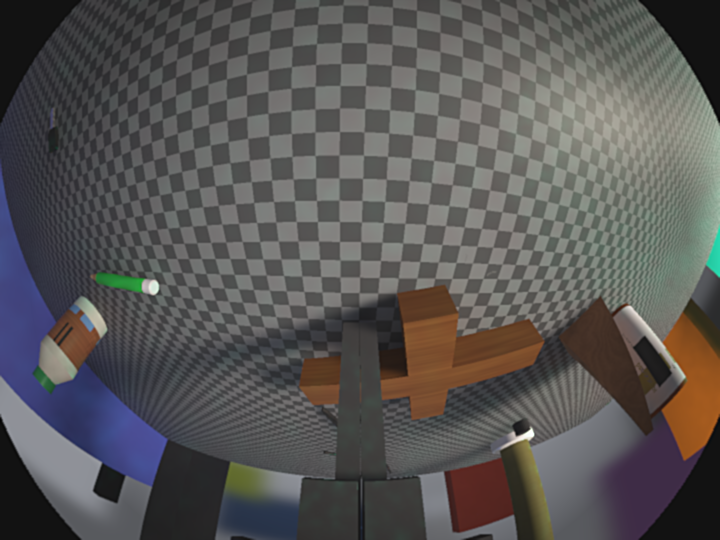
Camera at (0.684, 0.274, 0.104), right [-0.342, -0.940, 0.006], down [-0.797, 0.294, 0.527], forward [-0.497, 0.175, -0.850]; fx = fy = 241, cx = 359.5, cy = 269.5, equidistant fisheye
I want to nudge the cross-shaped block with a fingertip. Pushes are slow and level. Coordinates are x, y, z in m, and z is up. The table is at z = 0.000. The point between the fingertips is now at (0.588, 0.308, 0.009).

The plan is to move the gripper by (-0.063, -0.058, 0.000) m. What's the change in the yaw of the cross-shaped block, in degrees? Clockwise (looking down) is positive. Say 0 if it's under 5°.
21
